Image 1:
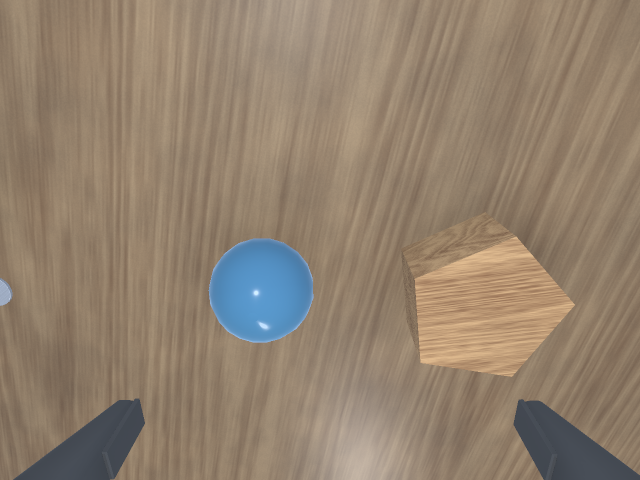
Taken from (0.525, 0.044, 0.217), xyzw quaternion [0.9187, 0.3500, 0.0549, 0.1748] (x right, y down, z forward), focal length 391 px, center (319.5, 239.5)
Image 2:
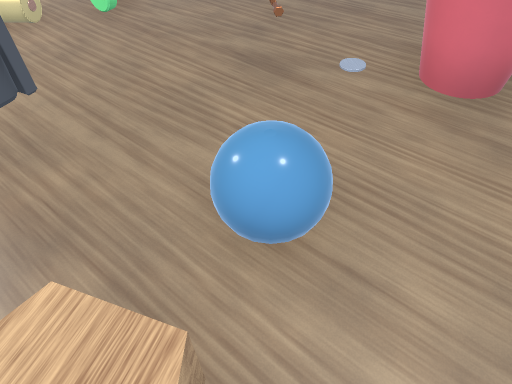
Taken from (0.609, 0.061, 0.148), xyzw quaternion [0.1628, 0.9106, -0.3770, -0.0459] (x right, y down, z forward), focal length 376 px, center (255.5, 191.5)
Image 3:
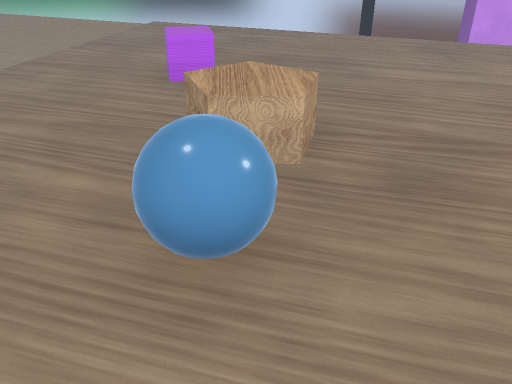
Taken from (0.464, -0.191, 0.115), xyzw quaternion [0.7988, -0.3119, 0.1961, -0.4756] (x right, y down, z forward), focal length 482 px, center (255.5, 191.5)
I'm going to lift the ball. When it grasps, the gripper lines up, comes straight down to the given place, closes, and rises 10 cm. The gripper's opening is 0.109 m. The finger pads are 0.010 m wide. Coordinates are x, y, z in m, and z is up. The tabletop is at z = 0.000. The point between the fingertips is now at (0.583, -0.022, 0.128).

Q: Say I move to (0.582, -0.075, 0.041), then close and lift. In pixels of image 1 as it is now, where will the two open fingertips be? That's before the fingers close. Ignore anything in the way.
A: (160, 342) and (362, 341)

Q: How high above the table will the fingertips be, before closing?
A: 0.041 m

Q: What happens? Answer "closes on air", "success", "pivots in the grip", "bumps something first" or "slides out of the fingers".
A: slides out of the fingers

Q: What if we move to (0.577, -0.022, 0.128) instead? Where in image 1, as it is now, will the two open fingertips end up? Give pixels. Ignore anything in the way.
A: (126, 400) and (502, 400)

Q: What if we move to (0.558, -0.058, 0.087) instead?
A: (88, 350) and (356, 350)

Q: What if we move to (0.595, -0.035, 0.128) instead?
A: (153, 454) and (506, 456)

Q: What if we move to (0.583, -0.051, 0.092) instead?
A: (143, 383) and (415, 383)

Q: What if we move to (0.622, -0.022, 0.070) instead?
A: (271, 357) and (512, 357)
